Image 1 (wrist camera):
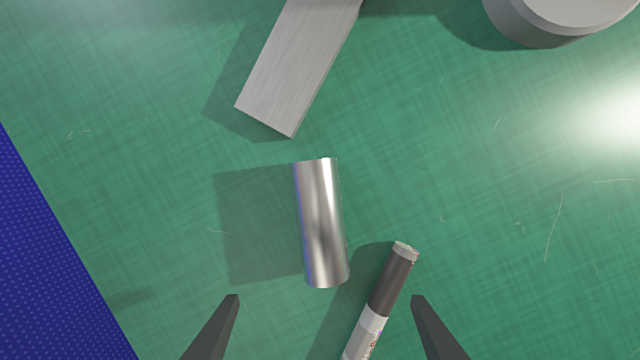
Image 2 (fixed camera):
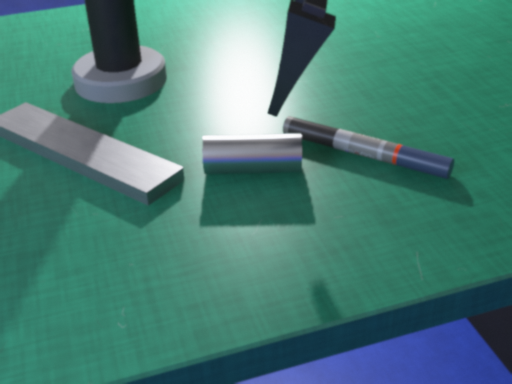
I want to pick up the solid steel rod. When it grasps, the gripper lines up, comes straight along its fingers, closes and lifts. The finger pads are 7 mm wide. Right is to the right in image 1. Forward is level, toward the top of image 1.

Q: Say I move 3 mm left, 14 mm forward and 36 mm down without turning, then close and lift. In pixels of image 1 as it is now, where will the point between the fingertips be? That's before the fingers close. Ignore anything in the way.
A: (318, 236)

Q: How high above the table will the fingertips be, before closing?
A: 33 mm

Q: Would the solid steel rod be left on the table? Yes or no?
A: Yes
